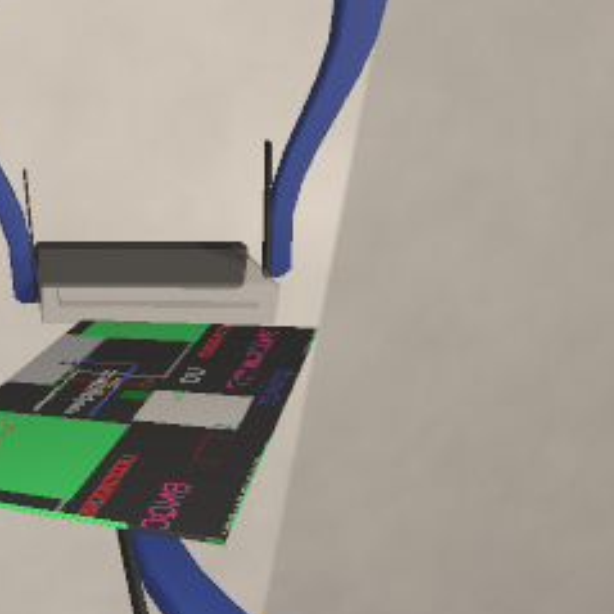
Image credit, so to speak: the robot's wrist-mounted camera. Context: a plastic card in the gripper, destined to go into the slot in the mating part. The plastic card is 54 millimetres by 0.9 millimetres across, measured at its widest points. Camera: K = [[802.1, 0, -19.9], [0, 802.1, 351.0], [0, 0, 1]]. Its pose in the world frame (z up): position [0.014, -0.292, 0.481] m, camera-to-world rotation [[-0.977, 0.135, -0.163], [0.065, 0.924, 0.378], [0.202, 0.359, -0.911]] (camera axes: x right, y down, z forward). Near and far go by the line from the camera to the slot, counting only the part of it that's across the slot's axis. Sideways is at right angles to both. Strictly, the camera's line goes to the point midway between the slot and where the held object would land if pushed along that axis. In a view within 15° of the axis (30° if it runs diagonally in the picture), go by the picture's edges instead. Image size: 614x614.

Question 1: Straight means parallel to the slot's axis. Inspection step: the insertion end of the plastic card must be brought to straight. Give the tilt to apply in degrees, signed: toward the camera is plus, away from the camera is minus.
15°
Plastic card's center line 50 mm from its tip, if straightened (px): (252, 427)
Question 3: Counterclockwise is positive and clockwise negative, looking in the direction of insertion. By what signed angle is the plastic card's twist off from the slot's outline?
+8°
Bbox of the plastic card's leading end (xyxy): [87, 319, 310, 331]
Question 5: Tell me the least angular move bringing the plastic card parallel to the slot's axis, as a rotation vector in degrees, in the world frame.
[-2, -27, 1]
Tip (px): (191, 324)
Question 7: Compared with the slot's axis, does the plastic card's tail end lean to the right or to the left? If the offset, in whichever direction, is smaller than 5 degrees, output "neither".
Left
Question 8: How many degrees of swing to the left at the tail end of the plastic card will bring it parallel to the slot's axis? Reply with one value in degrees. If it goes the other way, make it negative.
-23
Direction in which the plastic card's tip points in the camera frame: [0.48, -0.34, 0.81]
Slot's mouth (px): (159, 304)
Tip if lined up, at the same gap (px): (186, 358)
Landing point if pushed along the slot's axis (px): (162, 275)
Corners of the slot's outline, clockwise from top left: (61, 300), (258, 301), (257, 308), (61, 307)
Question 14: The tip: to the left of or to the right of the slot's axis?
Right
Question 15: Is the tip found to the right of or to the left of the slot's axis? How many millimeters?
Right, 5 mm
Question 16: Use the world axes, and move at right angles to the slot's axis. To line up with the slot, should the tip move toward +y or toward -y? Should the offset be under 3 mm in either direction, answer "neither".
+y
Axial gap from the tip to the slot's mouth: 38 mm
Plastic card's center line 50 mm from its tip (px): (117, 411)
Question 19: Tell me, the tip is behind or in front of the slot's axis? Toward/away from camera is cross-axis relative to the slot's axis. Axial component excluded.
In front
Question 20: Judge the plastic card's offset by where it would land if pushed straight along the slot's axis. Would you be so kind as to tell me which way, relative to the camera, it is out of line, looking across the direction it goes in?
Toward the camera
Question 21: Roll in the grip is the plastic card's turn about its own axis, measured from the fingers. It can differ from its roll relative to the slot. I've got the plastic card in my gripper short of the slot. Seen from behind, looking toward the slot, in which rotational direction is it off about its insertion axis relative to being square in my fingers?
Counter-clockwise
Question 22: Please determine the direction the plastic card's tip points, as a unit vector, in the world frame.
[-0.65, 0.02, -0.76]
